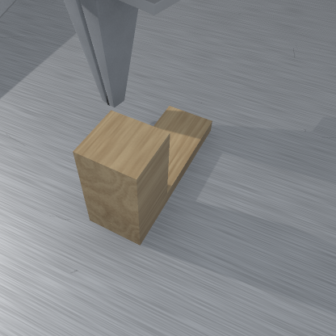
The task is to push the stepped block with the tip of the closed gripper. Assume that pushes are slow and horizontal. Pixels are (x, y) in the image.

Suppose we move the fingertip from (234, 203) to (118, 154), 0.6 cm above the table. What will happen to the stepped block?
It slides, and turns counterclockwise by about 55° (seen from above).
